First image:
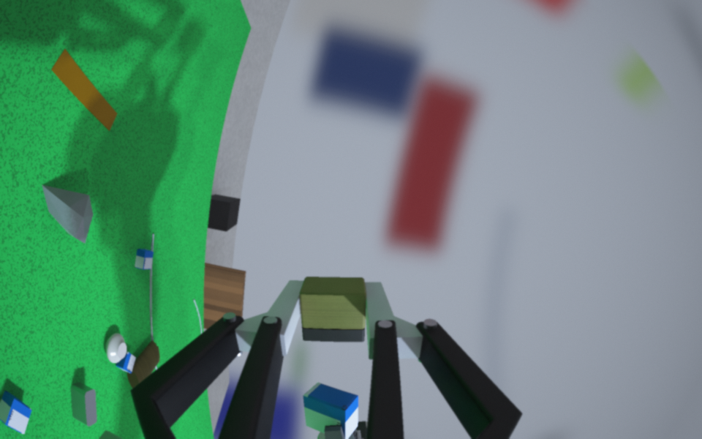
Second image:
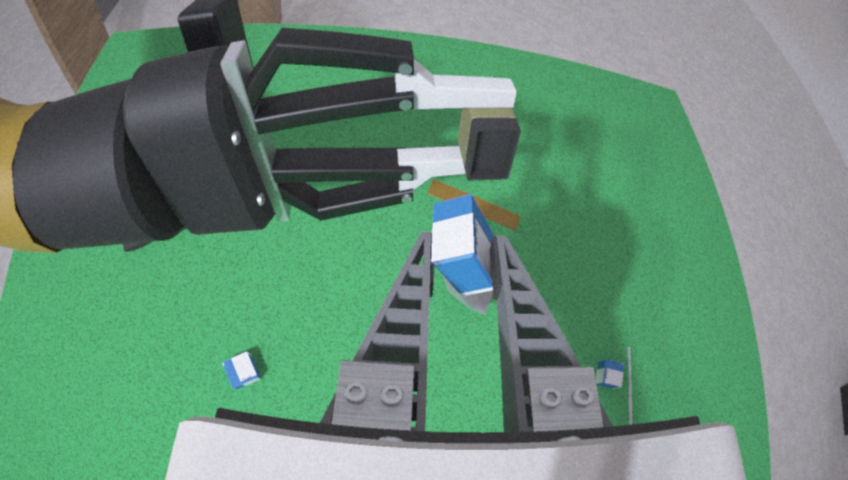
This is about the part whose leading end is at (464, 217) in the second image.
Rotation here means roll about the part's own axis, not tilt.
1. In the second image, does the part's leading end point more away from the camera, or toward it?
away
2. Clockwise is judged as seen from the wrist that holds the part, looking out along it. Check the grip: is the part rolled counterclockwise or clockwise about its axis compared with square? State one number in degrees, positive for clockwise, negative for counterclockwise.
-27.7
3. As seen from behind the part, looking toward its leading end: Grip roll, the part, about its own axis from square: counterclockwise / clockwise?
counterclockwise
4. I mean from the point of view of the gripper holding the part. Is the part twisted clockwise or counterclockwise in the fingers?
counterclockwise
